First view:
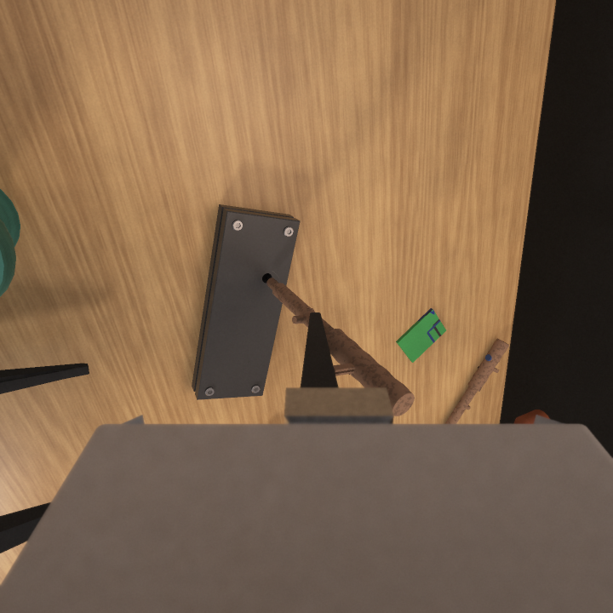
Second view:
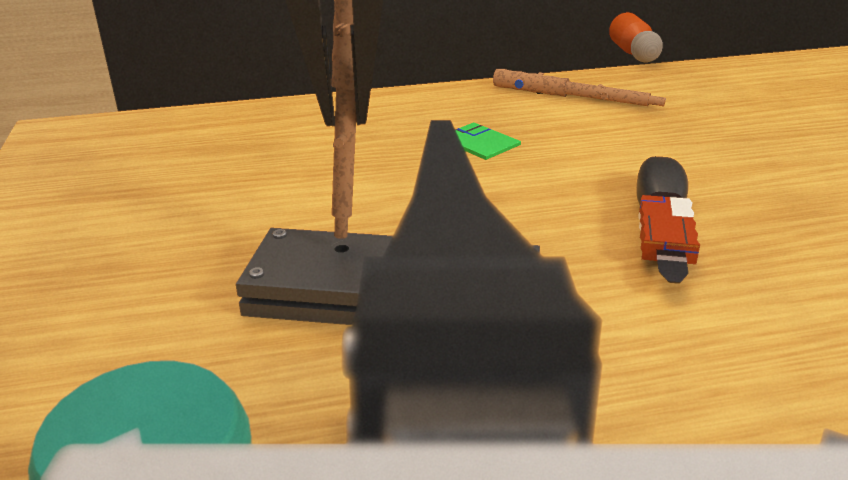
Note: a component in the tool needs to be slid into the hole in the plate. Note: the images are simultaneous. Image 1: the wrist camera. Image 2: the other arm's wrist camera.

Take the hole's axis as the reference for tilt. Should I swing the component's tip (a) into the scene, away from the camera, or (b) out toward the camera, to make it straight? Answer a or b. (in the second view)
a
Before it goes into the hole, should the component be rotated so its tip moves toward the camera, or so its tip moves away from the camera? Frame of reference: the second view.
It should be rotated so its tip moves away from the camera.
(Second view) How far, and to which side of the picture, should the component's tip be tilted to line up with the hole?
6° to the right
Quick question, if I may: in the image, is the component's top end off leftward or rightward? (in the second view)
It is off 6° rightward.
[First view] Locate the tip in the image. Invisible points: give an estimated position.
[270, 282]
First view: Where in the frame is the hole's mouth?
[267, 278]
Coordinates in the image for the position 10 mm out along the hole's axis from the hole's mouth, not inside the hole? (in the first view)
[274, 285]
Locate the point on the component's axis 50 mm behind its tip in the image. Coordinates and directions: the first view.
[329, 336]
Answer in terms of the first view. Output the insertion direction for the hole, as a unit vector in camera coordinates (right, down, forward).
[-0.42, -0.40, 0.81]
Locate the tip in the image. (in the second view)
[340, 236]
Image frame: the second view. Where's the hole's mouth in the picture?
[341, 248]
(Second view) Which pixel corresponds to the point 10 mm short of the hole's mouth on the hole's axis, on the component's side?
[339, 223]
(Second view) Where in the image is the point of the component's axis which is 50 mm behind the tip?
[346, 92]
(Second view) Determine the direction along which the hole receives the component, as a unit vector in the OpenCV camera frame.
[0.01, 0.85, 0.52]
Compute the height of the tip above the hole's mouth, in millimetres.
5.1 mm
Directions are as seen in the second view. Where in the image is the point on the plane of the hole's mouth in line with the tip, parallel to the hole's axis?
[341, 248]
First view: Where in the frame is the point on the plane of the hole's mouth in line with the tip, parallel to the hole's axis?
[267, 278]
